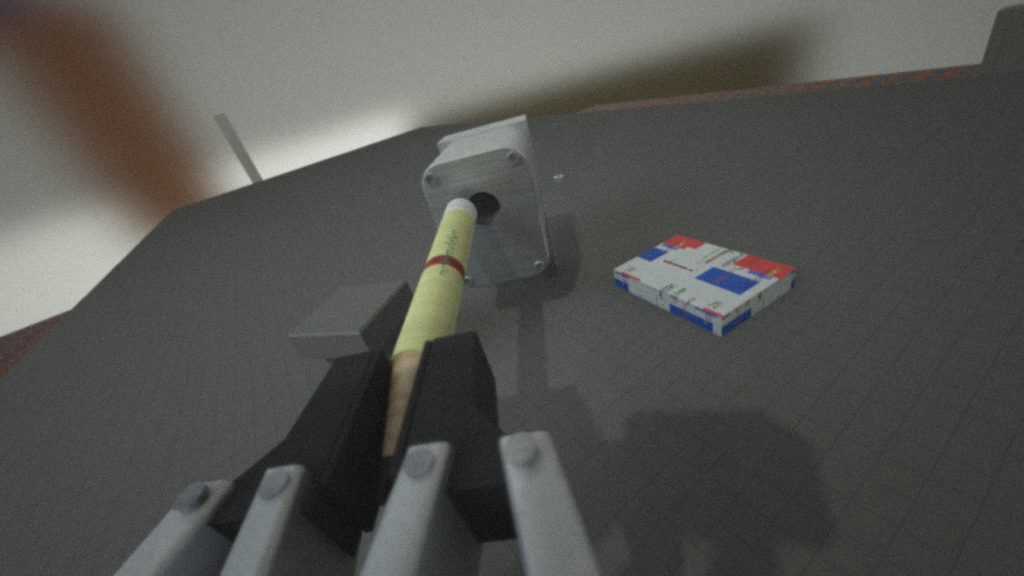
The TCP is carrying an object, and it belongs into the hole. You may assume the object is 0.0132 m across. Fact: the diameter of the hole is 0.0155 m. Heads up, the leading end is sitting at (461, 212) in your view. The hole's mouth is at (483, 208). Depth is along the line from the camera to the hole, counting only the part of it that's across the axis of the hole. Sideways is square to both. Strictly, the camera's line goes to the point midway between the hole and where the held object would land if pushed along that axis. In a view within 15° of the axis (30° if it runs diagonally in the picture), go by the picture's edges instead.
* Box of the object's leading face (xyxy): [448, 199, 474, 224]
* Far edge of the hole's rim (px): (477, 223)
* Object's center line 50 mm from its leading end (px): (444, 275)
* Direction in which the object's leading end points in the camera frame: [0.00, -0.56, 0.83]
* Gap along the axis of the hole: 8 mm
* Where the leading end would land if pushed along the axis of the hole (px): (464, 205)
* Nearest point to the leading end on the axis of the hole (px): (481, 215)

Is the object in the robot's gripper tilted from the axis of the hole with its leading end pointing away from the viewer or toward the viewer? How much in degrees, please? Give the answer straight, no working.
Toward, 3°

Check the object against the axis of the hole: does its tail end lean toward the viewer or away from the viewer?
Away

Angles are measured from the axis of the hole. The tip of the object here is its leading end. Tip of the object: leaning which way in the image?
Left
